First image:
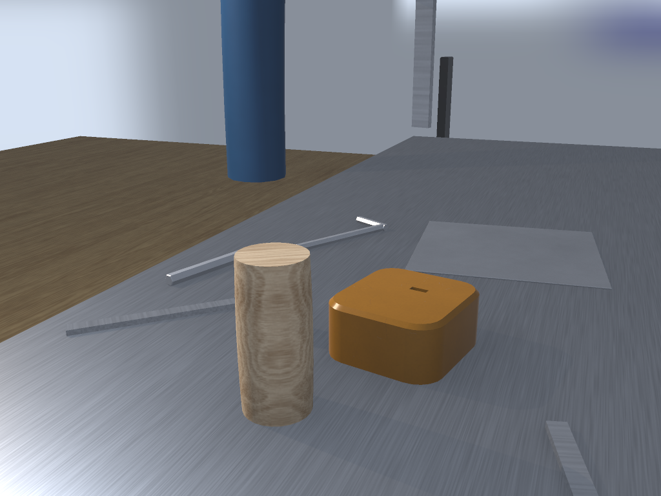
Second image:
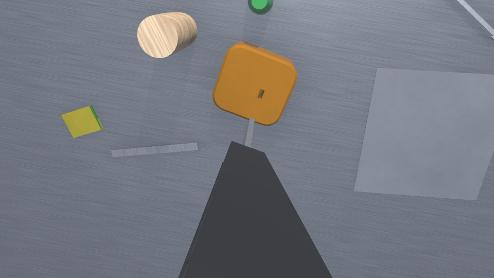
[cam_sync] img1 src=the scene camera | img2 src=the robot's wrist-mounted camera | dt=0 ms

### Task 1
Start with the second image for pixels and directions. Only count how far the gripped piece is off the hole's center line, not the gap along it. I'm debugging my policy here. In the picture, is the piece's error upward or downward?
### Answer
Upward
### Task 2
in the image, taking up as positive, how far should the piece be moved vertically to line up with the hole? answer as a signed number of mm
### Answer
-1 mm
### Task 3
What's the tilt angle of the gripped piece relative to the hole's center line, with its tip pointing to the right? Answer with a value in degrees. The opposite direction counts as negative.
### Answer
0
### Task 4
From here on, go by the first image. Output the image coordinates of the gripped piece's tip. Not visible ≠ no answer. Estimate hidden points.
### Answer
x=421, y=127
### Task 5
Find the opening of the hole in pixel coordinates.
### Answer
x=419, y=289
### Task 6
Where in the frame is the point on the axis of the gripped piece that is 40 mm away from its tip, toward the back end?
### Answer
x=425, y=25
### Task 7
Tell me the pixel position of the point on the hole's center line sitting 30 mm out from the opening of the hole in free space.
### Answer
x=421, y=226
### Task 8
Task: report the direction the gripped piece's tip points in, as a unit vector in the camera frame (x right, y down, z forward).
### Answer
[0.01, 0.95, 0.31]
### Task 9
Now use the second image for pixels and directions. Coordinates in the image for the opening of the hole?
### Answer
x=260, y=94
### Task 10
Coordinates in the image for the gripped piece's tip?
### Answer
x=250, y=123
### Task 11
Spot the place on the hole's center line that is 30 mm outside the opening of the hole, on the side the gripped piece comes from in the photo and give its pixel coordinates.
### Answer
x=259, y=105
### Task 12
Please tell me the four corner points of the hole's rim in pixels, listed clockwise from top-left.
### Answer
x=260, y=89, x=264, y=90, x=260, y=99, x=256, y=98
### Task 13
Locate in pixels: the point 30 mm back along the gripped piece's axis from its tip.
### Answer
x=246, y=143
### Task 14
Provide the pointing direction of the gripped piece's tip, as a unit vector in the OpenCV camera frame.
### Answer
[0.07, -0.37, 0.92]
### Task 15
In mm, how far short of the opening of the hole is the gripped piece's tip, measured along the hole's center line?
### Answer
74 mm
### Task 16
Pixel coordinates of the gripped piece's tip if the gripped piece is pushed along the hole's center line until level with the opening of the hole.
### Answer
x=255, y=92
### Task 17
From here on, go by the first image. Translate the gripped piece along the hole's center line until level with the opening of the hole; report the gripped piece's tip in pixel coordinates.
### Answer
x=415, y=292
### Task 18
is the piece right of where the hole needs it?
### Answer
no
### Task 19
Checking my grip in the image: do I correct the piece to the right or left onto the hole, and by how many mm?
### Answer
Right, 2 mm
